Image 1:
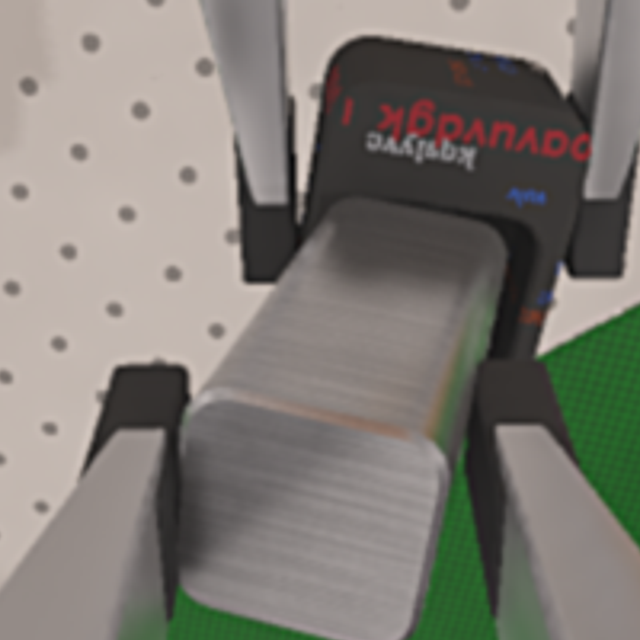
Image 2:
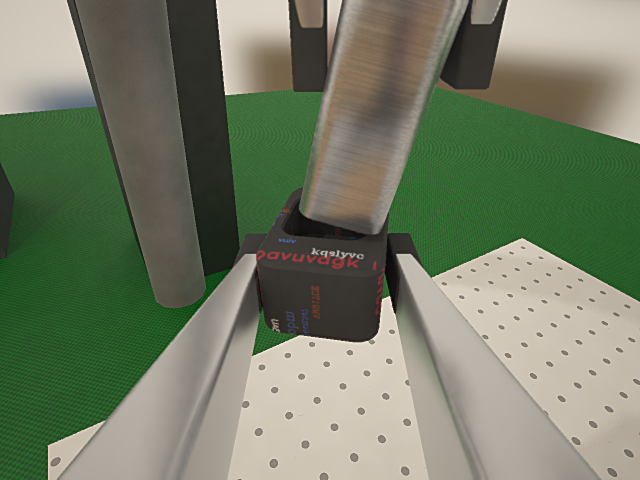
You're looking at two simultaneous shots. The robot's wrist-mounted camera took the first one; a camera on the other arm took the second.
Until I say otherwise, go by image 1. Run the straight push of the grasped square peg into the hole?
No. Tilt the grasped square peg's tail end 12.1° right and 6.3° away from the camera, pivoting on its tip. Shift the grasped square peg 4.6 mm right and 3.9 mm away from the camera. Then push it straight in.
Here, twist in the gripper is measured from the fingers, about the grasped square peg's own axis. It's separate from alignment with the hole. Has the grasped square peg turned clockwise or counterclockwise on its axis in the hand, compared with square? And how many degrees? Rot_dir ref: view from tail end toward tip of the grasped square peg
8.5° clockwise
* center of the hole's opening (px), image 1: x=434, y=295
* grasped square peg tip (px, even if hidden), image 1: x=405, y=293
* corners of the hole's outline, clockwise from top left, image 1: x=360, y=197, x=545, y=224, x=502, y=384, x=330, y=361
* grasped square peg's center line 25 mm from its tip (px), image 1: x=375, y=360
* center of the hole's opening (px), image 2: x=328, y=216
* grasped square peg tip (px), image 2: x=342, y=206
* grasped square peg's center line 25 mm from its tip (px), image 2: x=362, y=140
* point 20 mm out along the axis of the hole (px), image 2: x=327, y=164
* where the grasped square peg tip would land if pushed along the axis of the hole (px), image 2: x=342, y=220
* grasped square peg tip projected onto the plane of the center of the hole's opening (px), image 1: x=402, y=278
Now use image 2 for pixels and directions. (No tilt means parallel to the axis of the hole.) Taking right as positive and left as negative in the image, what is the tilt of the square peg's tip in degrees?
-13.1°
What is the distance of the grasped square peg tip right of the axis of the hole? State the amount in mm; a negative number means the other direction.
5.2
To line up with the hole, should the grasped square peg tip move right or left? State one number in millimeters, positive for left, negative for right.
5.2
